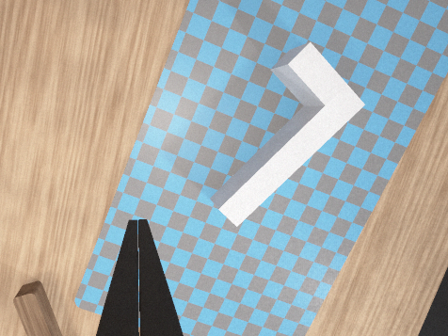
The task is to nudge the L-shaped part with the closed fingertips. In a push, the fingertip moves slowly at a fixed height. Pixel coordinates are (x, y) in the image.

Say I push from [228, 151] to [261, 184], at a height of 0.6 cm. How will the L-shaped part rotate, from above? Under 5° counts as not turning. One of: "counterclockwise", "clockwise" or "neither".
counterclockwise
